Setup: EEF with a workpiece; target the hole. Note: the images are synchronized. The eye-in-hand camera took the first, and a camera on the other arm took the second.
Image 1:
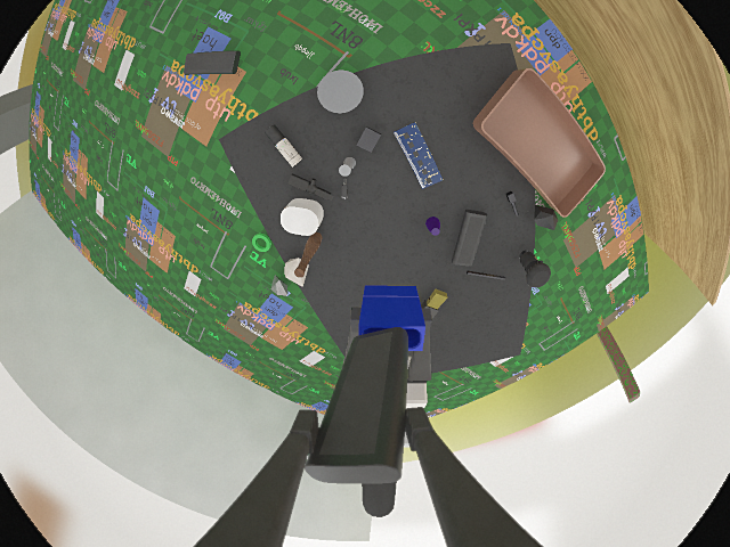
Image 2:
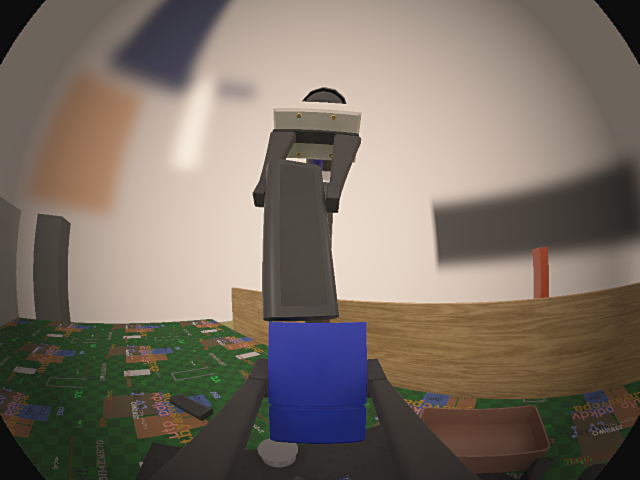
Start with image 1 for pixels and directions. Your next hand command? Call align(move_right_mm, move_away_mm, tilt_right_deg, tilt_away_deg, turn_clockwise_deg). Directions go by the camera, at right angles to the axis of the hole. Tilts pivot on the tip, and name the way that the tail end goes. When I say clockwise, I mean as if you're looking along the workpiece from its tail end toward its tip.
align(7.3, 0.0, 5, 5, 20)
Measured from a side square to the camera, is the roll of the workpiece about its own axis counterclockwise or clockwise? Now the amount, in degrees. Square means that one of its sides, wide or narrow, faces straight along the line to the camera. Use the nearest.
Counterclockwise, 27 deg
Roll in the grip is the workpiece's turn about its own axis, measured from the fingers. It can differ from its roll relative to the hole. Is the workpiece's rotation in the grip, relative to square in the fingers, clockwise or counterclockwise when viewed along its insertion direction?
Counterclockwise
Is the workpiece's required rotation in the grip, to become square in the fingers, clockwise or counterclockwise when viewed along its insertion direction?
Clockwise
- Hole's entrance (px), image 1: (391, 339)
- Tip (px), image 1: (379, 340)
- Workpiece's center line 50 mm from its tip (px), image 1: (368, 397)
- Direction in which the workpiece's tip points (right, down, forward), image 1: [0.16, -0.31, 0.94]
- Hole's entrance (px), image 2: (317, 323)
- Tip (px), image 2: (301, 319)
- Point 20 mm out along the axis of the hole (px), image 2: (317, 281)
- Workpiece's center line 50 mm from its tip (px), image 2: (296, 225)
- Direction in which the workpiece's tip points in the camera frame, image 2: [0.09, 0.89, -0.45]
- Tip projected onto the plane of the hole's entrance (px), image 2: (301, 322)
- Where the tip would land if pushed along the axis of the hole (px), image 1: (380, 339)
